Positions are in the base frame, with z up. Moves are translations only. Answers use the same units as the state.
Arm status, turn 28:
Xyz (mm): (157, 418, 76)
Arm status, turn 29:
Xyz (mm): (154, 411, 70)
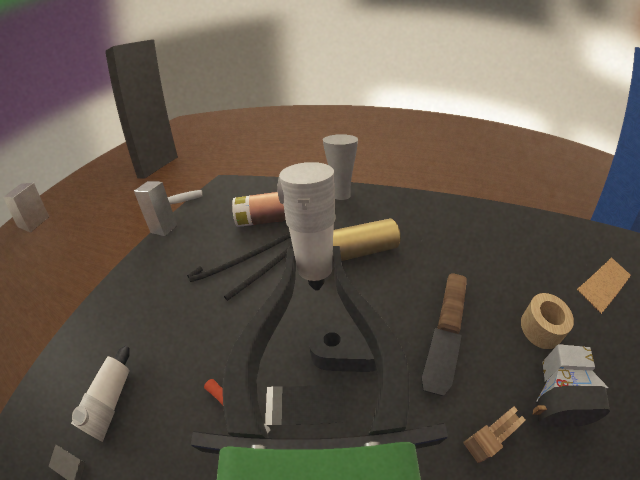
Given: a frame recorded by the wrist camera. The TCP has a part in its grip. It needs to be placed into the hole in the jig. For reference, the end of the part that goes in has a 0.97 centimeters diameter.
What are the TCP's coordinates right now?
(154, 411, 70)
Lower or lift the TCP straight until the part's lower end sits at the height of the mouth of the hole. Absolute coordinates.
(154, 411, 43)
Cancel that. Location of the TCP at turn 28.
(157, 418, 76)
